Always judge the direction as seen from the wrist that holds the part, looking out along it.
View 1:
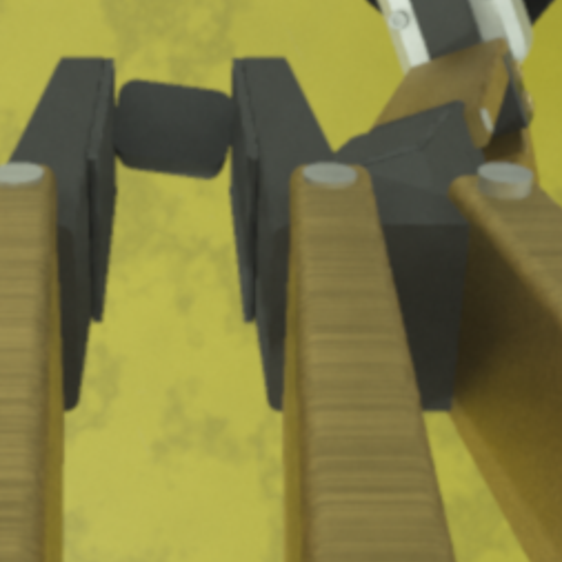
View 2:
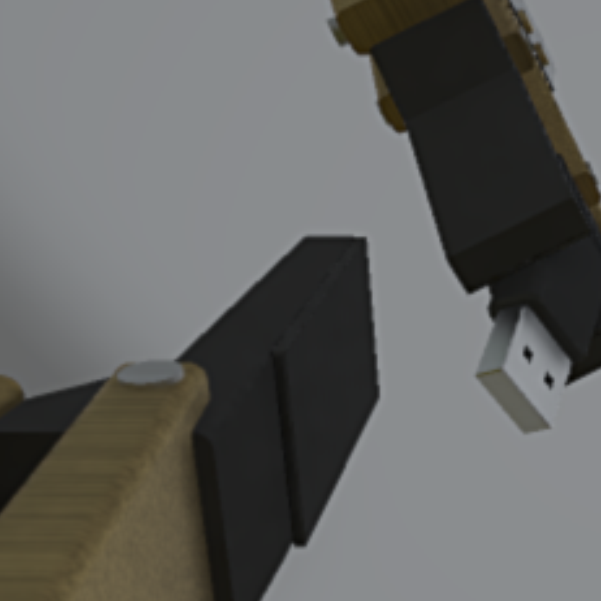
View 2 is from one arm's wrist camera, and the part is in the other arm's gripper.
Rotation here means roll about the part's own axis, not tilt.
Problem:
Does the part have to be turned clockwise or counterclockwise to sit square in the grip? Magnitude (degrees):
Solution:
7.8 degrees counterclockwise

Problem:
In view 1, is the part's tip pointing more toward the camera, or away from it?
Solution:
Away
